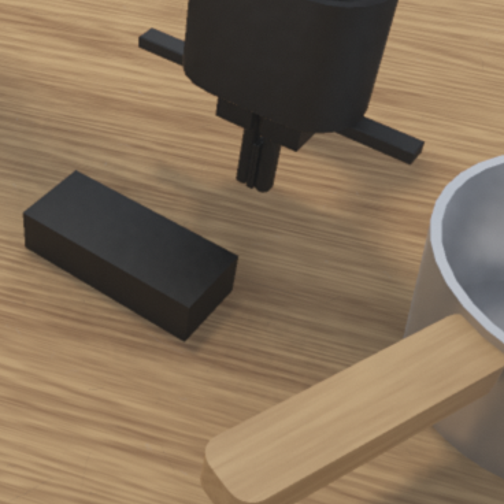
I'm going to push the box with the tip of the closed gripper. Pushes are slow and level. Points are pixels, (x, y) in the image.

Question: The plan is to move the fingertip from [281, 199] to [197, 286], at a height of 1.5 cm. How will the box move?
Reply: It slides, and turns clockwise by about 25° (seen from above).
